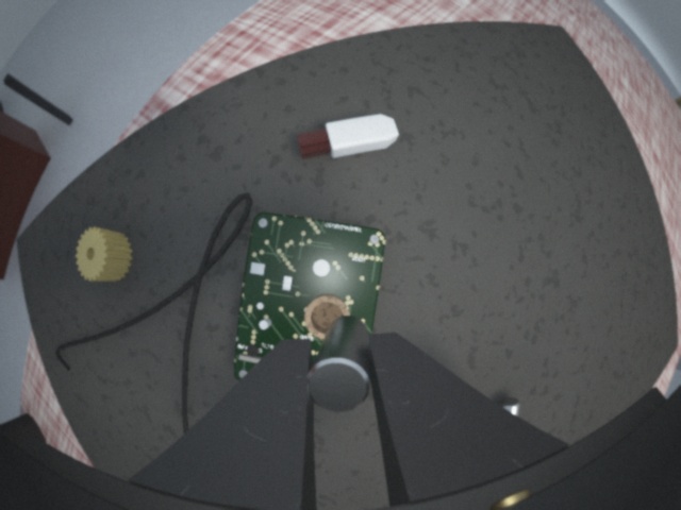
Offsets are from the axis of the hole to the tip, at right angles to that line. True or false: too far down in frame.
True
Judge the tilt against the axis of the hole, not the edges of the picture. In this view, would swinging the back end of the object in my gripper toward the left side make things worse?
Yes
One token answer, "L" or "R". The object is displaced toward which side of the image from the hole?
R
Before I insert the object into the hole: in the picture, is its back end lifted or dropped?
Dropped
